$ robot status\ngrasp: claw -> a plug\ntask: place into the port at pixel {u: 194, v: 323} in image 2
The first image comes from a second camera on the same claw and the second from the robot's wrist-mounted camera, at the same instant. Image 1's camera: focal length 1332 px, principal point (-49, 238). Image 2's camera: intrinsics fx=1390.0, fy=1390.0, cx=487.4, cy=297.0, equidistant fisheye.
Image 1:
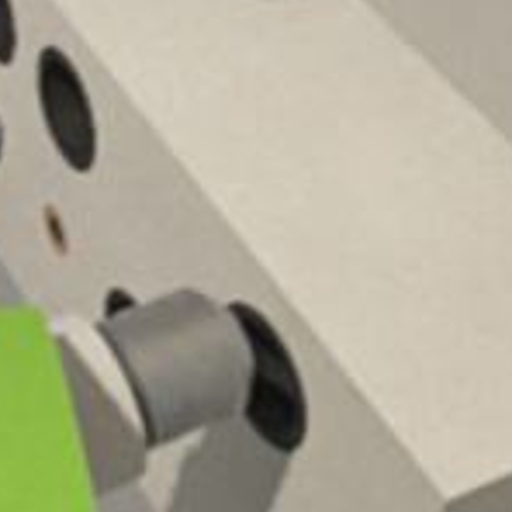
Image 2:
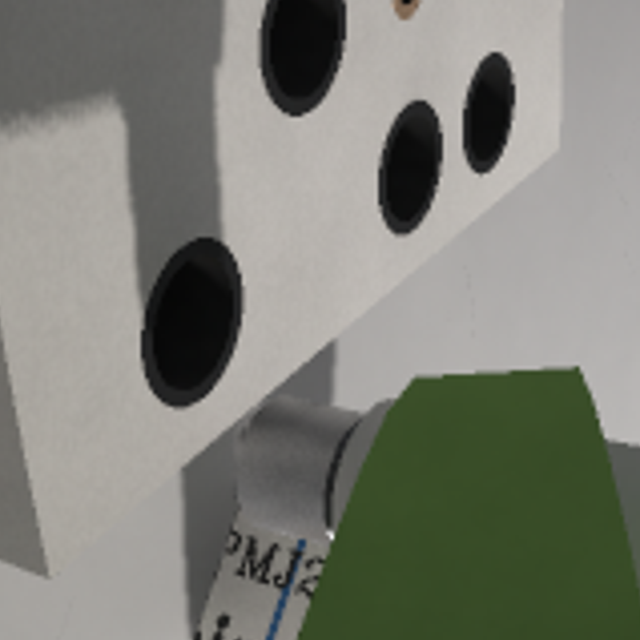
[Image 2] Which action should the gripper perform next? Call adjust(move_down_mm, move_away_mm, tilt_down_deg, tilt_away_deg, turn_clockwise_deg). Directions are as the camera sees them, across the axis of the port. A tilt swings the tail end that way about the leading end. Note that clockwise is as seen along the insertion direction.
adjust(-11.4, -5.7, 2, 3, 0)
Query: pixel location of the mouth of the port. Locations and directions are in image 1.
(260, 376)
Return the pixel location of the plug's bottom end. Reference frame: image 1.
(226, 342)
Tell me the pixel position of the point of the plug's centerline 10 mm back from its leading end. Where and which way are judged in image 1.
(138, 380)
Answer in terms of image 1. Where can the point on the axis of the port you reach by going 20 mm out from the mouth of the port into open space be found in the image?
(97, 439)
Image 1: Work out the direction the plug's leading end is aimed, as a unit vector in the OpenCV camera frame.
[0.91, -0.35, 0.23]
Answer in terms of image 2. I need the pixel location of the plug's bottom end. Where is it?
(258, 458)
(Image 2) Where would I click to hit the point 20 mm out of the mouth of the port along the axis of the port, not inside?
(369, 365)
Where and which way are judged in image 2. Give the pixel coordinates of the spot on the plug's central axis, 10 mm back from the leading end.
(343, 478)
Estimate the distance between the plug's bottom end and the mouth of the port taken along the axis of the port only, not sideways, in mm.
8 mm
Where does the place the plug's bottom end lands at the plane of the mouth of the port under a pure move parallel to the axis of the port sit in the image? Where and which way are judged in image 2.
(195, 440)
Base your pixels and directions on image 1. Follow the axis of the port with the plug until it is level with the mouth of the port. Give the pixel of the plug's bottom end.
(292, 317)
